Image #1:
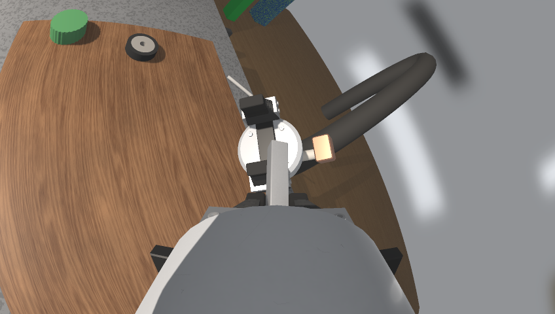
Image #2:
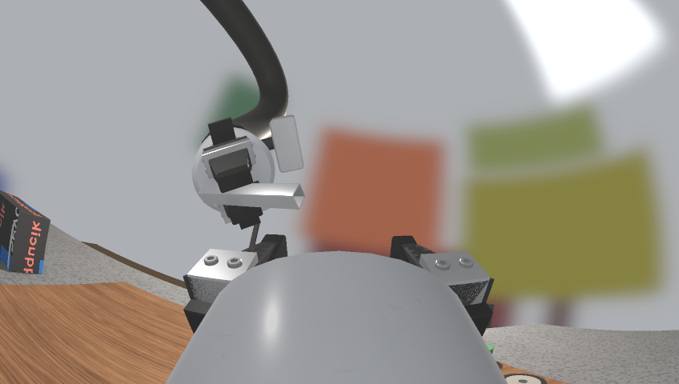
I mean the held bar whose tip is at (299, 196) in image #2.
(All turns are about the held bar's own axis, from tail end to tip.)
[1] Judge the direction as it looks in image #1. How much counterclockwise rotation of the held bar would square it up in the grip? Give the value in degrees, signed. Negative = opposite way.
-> 17
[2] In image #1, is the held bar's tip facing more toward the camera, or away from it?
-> Away
